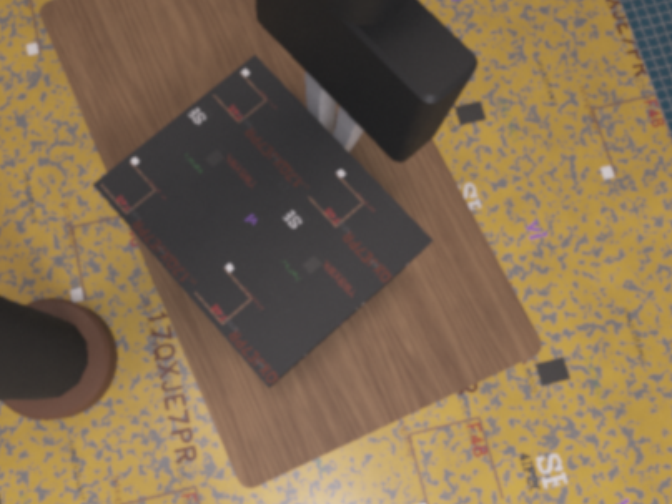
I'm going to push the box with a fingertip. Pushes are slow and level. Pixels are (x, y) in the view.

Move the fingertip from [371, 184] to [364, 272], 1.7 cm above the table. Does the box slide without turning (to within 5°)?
No
